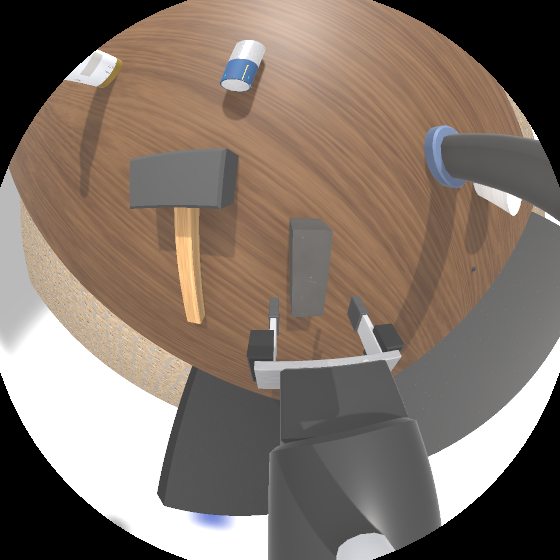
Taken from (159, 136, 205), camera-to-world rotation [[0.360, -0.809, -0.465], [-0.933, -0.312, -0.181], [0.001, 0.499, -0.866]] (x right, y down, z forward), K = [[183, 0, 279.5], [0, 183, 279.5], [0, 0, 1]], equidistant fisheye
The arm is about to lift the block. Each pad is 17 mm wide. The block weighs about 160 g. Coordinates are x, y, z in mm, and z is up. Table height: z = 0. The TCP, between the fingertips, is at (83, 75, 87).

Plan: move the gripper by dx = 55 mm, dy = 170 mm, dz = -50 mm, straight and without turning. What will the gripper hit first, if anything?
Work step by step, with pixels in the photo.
Path of the gripper's tip: (315, 306) to (168, 176)
Height above the table: 87 mm to 37 mm
After 126 mm, a finger hits the mallet at (168, 204).
Answer: The mallet

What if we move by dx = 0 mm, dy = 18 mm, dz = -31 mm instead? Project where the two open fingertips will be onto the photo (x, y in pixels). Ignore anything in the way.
(261, 280) and (324, 280)

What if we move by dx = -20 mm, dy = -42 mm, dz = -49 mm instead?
(307, 303) and (355, 302)

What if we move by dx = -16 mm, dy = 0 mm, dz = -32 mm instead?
(273, 299) and (331, 298)

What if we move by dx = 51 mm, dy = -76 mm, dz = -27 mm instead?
(372, 270) and (416, 271)

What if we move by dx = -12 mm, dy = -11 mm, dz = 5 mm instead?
(285, 323) and (352, 321)

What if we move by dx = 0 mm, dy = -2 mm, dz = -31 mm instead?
(280, 287) and (341, 286)

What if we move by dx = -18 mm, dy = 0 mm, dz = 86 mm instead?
(267, 420) and (367, 410)

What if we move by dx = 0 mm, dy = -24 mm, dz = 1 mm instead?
(305, 315) and (369, 312)
